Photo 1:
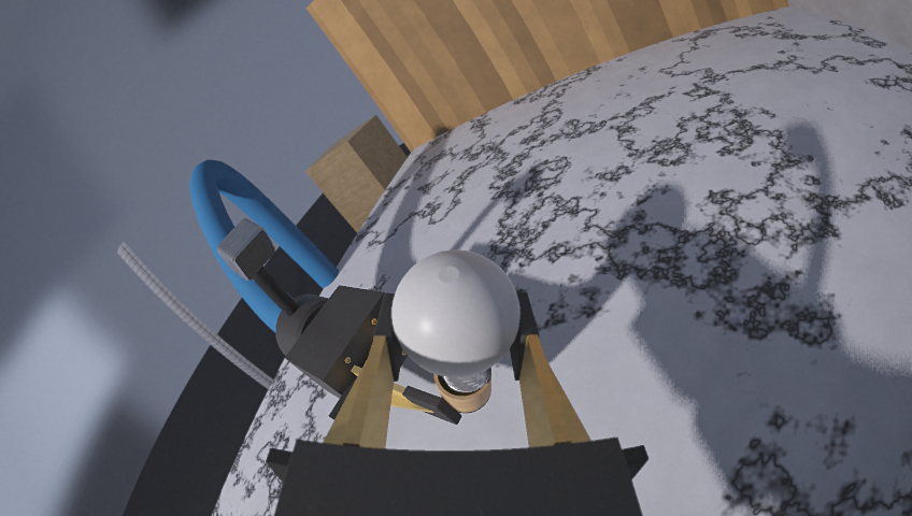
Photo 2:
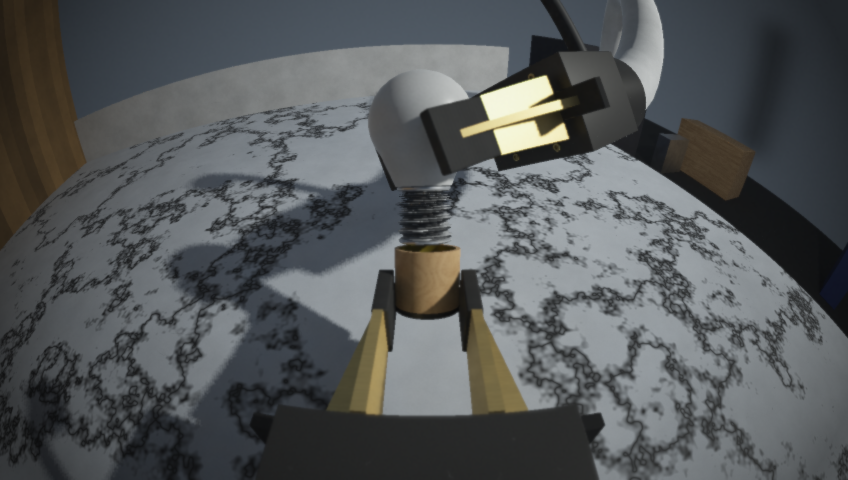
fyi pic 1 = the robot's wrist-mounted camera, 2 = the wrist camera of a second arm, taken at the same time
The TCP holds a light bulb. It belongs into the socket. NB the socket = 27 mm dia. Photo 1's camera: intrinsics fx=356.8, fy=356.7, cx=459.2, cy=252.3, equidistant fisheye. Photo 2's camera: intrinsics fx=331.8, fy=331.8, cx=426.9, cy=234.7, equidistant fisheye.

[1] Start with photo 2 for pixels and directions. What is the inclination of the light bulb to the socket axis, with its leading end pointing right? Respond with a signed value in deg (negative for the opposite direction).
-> 2
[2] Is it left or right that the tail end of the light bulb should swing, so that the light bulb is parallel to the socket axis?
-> Right
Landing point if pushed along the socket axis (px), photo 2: (425, 247)
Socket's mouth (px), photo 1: (462, 372)
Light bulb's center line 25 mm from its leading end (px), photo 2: (423, 188)
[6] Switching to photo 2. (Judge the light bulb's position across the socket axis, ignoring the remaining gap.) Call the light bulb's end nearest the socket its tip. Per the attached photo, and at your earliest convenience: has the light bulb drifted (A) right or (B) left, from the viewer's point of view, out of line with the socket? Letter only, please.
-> B
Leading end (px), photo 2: (425, 241)
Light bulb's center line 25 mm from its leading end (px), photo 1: (462, 349)
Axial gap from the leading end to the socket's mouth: 2.8 mm
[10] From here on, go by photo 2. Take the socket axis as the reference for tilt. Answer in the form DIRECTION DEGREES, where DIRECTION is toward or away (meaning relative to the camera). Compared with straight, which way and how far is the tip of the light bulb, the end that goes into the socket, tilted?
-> away 2
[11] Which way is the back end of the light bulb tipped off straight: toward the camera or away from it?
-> The back end is tipped toward the camera.
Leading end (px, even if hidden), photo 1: (466, 370)
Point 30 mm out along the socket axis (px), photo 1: (458, 349)
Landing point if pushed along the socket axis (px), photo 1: (466, 372)
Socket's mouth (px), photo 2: (427, 247)
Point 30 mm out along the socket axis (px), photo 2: (427, 183)
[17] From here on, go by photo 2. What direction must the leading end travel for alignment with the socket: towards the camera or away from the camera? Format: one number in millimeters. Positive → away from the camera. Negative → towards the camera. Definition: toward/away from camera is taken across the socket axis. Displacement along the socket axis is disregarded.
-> -2.2
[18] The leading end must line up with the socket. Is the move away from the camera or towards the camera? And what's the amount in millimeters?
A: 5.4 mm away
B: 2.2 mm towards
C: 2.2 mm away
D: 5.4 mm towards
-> B
